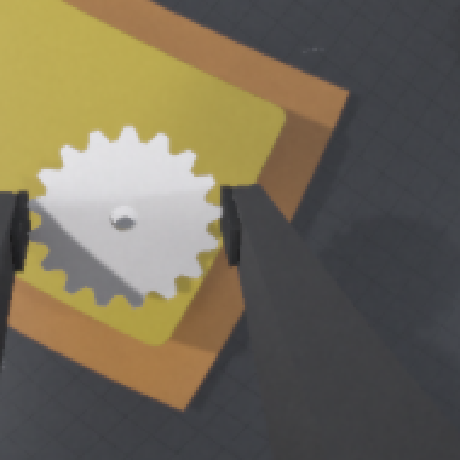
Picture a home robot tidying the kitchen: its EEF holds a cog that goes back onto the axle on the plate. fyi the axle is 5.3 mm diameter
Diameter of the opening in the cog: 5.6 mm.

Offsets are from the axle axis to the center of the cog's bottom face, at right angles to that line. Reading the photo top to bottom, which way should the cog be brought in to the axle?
Toward the bottom

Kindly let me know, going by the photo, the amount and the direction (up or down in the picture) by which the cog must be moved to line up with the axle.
Down, 3 mm

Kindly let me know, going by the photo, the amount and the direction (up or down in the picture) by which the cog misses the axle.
Up, 3 mm
